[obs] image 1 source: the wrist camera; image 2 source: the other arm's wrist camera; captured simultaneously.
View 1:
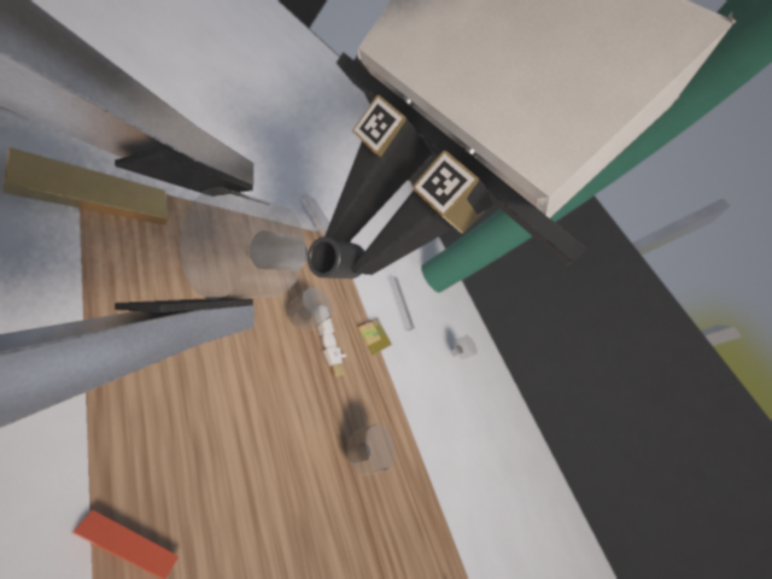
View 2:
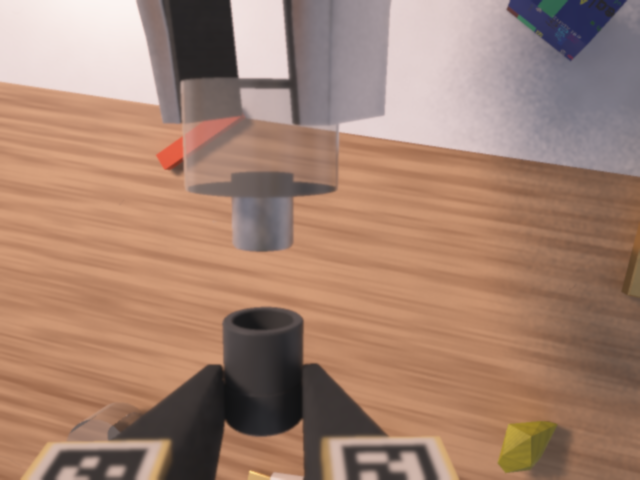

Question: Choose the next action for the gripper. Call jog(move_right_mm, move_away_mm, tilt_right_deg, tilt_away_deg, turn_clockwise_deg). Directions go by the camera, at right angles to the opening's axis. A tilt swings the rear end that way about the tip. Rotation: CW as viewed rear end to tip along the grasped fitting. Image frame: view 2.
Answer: jog(-0.2, -0.1, 0, 0, 0)
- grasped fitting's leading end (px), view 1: (295, 253)
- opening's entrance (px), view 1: (322, 257)
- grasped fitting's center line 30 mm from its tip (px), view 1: (224, 245)
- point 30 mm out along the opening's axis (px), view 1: (268, 250)
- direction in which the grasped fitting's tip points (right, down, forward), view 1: [0.48, 0.00, 0.88]
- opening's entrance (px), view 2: (263, 318)
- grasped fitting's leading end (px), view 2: (263, 245)
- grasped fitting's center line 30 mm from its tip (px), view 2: (261, 103)
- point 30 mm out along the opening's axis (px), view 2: (261, 184)
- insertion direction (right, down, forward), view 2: [-0.01, 0.98, 0.20]
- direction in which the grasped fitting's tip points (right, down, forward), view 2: [-0.01, 0.98, 0.20]
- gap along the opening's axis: 16.8 mm
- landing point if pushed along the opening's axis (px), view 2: (263, 318)
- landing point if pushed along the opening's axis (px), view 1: (322, 257)
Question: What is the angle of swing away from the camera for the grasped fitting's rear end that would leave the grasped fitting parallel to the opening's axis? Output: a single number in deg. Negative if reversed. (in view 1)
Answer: 0
